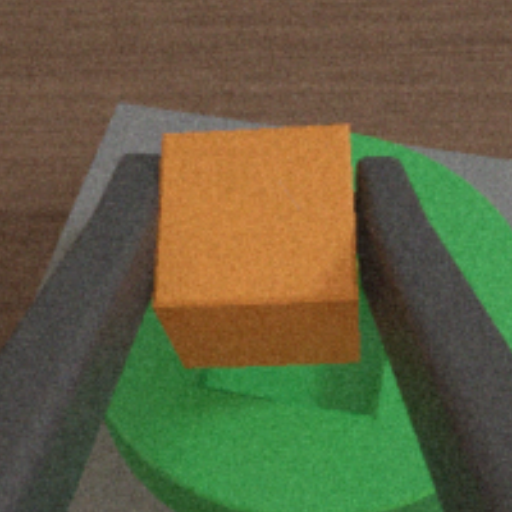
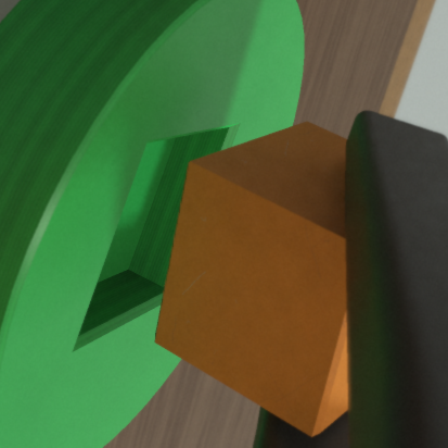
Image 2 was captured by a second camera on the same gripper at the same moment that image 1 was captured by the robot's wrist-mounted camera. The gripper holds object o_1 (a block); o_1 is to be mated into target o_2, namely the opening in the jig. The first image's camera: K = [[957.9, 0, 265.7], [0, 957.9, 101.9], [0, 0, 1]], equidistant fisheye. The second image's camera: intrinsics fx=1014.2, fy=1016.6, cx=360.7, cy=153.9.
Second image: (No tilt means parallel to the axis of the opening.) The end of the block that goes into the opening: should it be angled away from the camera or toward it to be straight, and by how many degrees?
Toward the camera, 11°

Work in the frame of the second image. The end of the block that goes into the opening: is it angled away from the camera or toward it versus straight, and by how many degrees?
Away from the camera, 11°

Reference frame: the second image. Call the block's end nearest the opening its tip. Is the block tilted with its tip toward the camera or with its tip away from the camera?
It's tilted 11° with its tip away from the camera.

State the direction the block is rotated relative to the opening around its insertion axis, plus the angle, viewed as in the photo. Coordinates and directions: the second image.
counterclockwise, 12°

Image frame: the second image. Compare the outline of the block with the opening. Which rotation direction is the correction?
Clockwise

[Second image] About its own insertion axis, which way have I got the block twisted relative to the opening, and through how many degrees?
Counterclockwise, through 12 degrees.

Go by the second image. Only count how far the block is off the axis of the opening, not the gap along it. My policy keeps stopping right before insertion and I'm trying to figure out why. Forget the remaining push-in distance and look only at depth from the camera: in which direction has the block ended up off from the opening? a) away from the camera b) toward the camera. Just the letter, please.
b

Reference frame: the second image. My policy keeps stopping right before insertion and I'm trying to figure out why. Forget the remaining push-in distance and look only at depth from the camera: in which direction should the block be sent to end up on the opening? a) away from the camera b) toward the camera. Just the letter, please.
a

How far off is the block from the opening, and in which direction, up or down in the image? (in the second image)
5.1 mm up

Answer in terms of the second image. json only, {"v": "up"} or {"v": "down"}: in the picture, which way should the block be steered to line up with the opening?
{"v": "down"}
